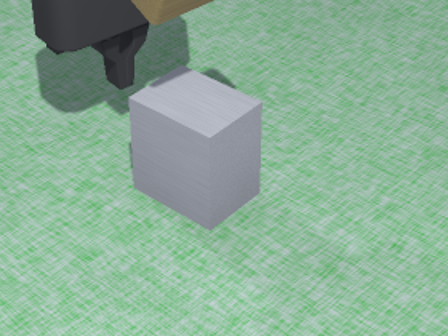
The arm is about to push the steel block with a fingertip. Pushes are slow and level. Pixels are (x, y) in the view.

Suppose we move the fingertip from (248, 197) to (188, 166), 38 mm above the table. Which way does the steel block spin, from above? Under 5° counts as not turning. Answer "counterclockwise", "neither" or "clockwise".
clockwise
